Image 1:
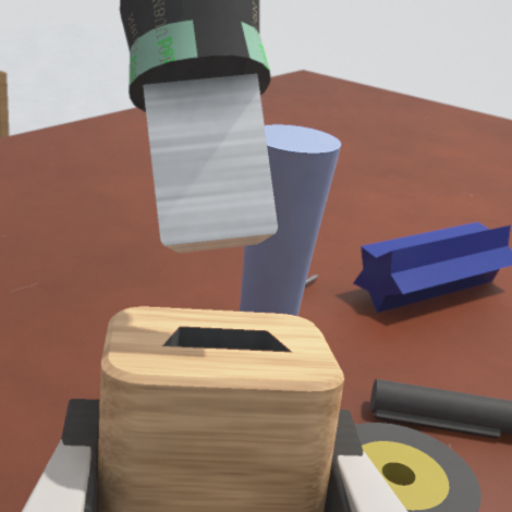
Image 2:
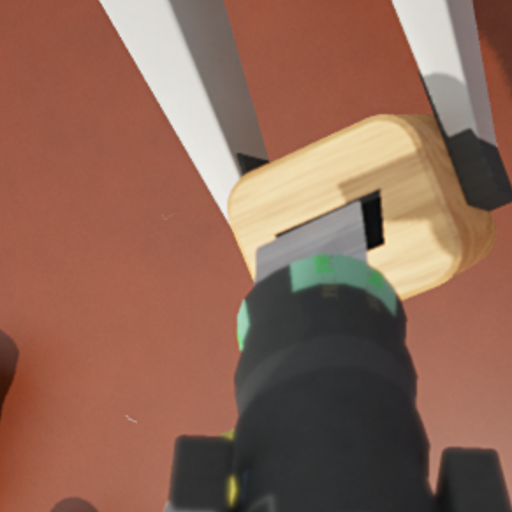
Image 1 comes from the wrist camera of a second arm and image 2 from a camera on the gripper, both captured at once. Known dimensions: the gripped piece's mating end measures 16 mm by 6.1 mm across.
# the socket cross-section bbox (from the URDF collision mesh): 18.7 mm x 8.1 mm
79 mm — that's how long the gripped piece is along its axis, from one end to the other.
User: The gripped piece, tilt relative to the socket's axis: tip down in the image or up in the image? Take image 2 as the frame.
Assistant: up
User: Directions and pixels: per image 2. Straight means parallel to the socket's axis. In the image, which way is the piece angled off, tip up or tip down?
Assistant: Tip up
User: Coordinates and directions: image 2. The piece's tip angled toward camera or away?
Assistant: away
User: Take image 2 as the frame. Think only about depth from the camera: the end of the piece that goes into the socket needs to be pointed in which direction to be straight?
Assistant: Toward the camera
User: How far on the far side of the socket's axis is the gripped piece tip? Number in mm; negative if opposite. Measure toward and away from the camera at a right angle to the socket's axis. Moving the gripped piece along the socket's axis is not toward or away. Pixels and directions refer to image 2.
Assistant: -2
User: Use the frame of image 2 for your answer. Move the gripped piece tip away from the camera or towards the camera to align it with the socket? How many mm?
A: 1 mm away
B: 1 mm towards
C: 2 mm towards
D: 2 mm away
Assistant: D
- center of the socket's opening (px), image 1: [225, 338]
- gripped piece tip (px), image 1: [219, 244]
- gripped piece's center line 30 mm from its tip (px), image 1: [194, 42]
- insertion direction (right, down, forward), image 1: [-0.08, 0.94, 0.34]
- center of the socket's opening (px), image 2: [336, 236]
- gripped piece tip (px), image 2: [317, 240]
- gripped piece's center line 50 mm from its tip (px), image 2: [331, 466]
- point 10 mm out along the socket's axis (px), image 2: [314, 243]
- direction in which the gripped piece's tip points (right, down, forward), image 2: [-0.05, -0.50, 0.87]
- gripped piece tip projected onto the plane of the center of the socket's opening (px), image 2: [348, 230]
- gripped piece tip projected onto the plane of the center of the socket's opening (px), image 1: [211, 338]
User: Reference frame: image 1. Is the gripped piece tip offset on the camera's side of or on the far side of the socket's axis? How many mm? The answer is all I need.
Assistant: 0 mm
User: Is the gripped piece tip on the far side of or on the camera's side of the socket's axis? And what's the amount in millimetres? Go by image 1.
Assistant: 0 mm
